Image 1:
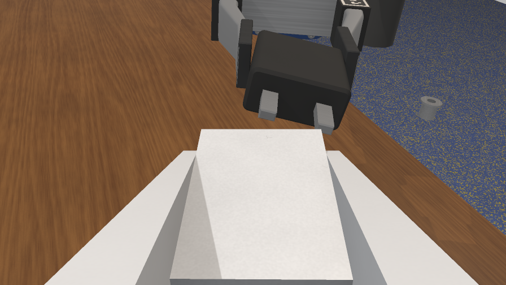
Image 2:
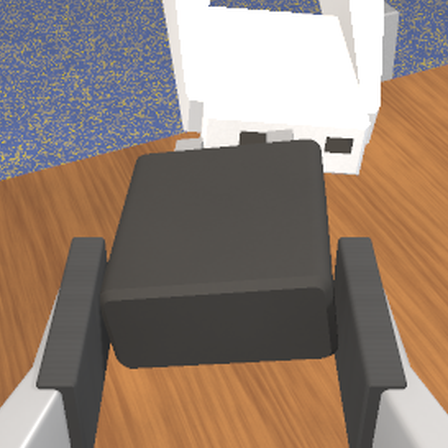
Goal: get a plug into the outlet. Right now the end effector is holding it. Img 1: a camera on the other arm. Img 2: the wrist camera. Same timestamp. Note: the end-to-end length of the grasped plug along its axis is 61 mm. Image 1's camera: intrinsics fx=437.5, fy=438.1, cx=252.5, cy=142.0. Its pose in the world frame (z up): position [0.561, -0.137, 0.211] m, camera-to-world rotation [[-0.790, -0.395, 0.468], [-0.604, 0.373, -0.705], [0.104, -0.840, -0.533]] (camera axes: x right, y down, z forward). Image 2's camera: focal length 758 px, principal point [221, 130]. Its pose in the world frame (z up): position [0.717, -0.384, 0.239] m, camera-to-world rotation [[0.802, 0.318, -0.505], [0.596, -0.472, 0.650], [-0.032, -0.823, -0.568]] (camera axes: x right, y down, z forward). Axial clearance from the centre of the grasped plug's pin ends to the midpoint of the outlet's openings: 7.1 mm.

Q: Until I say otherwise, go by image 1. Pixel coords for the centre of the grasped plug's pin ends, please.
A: [296, 122]
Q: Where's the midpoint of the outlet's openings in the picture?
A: [252, 142]
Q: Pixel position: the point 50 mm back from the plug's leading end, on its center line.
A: [296, 66]
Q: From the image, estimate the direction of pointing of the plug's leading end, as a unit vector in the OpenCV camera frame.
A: [-0.08, 0.56, -0.83]
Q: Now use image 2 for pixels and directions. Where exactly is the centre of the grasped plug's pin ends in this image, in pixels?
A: [235, 140]
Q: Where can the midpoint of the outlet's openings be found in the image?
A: [296, 142]
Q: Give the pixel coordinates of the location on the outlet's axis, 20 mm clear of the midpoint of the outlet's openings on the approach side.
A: [303, 190]
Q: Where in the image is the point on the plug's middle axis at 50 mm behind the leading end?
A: [222, 287]
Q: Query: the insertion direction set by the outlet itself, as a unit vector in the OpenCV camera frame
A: [0.00, -0.54, 0.84]
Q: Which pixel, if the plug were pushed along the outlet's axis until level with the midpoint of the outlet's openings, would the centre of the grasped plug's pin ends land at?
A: [235, 124]
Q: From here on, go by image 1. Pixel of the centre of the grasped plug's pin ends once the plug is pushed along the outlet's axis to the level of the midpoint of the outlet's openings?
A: [297, 133]
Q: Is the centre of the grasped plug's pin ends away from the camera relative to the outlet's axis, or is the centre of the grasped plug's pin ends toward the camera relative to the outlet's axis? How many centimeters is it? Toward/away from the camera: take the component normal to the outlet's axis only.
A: Toward, 0.32 cm
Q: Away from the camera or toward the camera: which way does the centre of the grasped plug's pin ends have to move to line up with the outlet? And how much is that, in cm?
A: Away, 0.32 cm
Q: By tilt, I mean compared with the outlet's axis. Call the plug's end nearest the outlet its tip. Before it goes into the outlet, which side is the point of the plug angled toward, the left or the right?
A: It's angled toward the left.
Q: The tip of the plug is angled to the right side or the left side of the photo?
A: It is angled to the left side.
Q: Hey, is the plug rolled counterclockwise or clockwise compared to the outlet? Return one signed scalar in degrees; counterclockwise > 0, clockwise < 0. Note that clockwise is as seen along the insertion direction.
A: 14
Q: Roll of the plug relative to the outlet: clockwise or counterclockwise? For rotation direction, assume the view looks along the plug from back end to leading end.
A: Counterclockwise
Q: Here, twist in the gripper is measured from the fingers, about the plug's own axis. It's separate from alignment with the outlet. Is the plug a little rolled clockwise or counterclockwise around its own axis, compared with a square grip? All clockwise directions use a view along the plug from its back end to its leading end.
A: Counterclockwise
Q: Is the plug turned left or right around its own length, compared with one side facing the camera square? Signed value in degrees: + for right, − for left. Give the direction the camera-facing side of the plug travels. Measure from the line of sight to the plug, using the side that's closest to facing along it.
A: 16
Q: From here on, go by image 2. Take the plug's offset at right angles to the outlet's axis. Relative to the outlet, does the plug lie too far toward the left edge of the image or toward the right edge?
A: It lies too far toward the left edge.
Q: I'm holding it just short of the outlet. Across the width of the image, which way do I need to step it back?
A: To the right.
